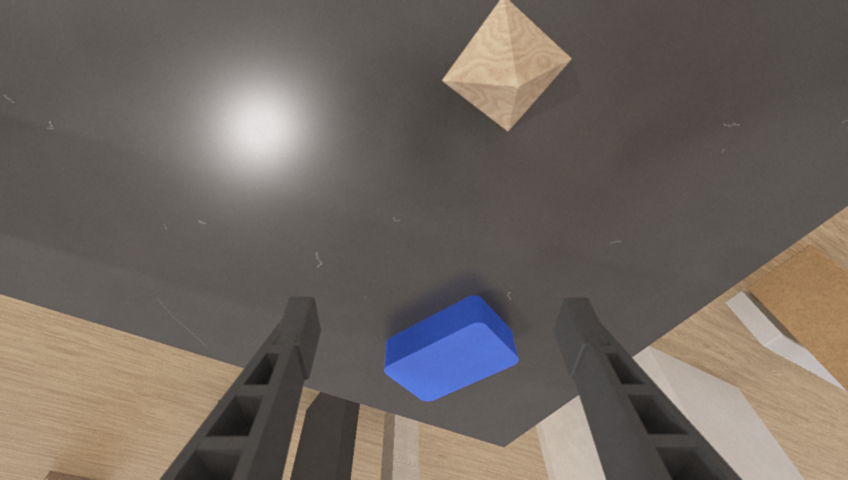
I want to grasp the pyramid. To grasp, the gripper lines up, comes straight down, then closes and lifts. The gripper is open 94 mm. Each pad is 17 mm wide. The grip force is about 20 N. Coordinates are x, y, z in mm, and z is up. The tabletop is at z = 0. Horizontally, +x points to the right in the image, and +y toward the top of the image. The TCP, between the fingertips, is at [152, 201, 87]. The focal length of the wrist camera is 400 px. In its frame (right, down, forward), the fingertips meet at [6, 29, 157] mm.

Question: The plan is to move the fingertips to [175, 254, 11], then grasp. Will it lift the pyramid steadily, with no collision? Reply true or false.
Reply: false

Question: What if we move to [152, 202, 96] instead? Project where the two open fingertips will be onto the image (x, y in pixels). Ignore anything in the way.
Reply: [313, 329] and [564, 329]

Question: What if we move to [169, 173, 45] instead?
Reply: [377, 290] and [558, 291]

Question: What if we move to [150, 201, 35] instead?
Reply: [335, 235] and [524, 237]

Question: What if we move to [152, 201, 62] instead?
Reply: [329, 271] and [541, 272]

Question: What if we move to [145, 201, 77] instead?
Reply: [306, 296] and [535, 296]

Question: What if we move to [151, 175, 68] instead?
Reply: [333, 321] and [534, 321]

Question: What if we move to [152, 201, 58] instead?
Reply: [331, 265] and [539, 266]

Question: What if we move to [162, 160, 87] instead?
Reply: [355, 376] and [562, 376]
